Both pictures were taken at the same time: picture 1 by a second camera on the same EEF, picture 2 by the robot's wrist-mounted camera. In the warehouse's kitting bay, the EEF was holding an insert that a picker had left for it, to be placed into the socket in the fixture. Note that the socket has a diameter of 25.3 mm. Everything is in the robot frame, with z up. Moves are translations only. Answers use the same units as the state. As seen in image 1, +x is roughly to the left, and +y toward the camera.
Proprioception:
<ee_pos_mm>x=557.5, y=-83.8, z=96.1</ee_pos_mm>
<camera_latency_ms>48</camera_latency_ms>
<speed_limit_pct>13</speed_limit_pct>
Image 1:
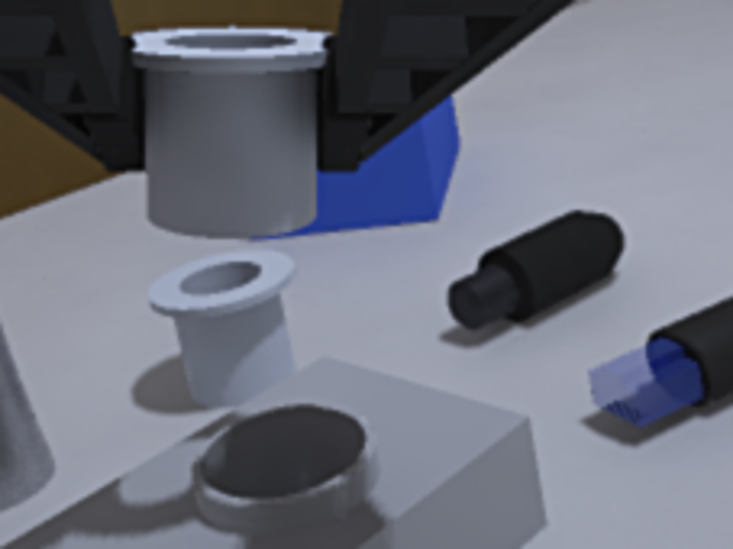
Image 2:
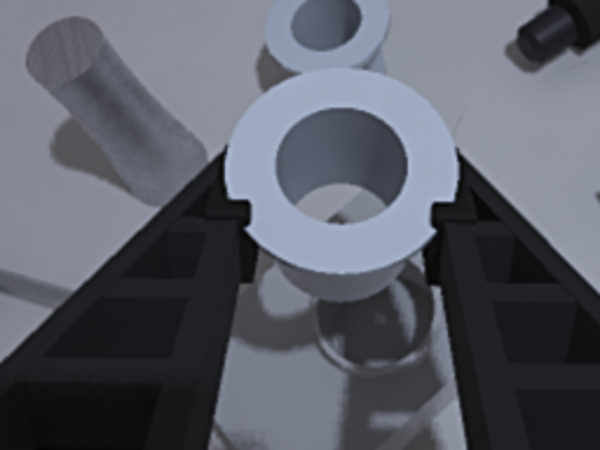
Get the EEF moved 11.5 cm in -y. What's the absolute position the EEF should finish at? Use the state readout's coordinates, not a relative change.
x=557.5, y=-198.8, z=96.1

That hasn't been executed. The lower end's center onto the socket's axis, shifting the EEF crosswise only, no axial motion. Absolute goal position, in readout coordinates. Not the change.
x=557.5, y=-82.0, z=96.1

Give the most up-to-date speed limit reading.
13%
